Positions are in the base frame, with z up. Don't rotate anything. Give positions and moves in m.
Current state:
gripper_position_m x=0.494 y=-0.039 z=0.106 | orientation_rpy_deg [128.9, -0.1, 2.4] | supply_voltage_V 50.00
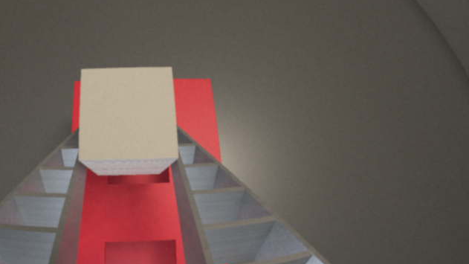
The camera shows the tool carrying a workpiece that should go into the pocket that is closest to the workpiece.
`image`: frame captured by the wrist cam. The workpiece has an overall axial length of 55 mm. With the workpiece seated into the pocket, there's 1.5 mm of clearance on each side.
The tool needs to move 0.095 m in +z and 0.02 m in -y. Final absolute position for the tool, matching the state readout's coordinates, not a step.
x=0.494 y=-0.059 z=0.201
